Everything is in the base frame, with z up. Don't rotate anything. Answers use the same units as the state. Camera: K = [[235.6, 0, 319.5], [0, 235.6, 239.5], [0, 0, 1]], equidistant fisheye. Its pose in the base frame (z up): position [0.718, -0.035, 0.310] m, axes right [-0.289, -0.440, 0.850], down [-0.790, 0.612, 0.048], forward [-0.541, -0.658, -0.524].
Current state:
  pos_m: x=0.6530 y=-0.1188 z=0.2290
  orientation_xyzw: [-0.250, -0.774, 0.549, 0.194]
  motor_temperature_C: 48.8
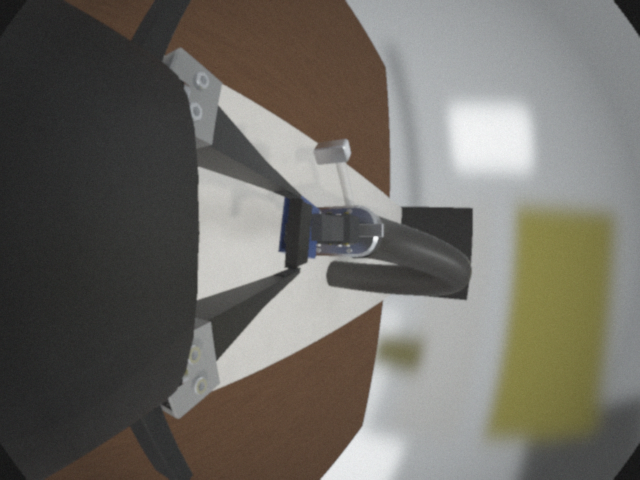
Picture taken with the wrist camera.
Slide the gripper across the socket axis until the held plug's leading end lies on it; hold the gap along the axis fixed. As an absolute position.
x=0.6602 y=-0.1235 z=0.2126
